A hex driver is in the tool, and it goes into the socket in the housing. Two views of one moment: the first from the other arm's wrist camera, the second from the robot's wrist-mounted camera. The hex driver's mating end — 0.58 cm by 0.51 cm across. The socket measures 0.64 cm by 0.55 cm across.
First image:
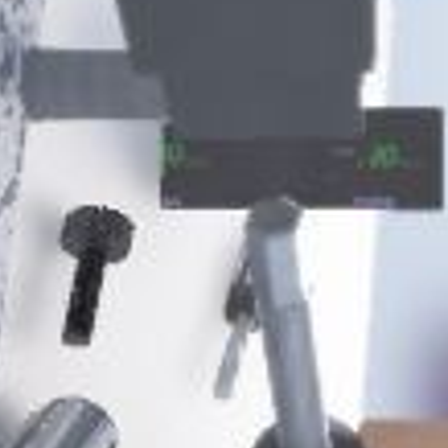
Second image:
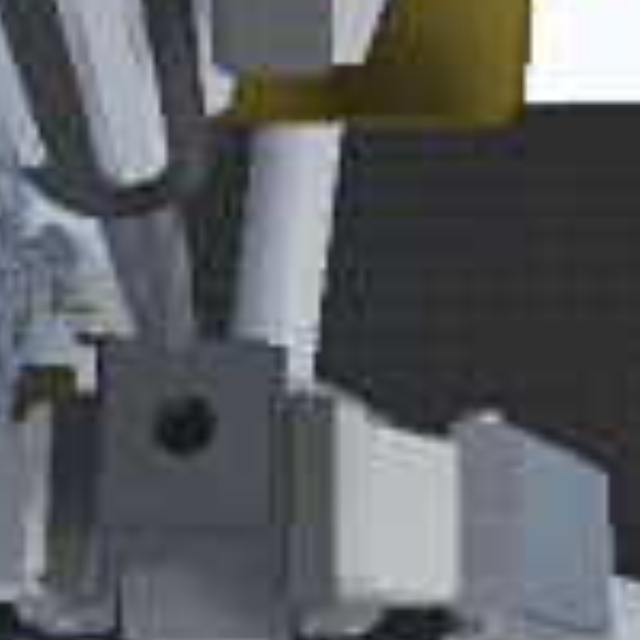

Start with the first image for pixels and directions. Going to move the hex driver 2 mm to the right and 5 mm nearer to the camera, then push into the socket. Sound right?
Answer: No. That move goes the wrong way. Turn the hex driver 11 deg clockwise, as seen from its tail end. Shift the hex driver 2 mm to the right and 5 mm further from the camera. Then slide it straight in.
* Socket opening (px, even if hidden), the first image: (277, 75)
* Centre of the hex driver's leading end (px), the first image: (273, 215)
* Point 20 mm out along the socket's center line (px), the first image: (297, 225)
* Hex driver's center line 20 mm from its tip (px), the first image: (291, 348)
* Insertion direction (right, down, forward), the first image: [-0.02, -0.71, -0.71]
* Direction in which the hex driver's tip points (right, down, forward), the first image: [-0.01, -0.73, -0.68]
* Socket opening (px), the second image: (183, 422)
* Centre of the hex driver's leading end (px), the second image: (165, 325)
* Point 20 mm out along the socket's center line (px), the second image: (169, 365)
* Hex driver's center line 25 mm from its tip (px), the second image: (139, 216)
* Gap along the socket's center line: 12 mm
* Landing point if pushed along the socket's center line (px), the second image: (174, 362)
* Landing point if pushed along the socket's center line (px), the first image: (259, 120)

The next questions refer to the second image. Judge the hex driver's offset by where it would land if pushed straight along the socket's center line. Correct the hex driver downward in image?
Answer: Yes
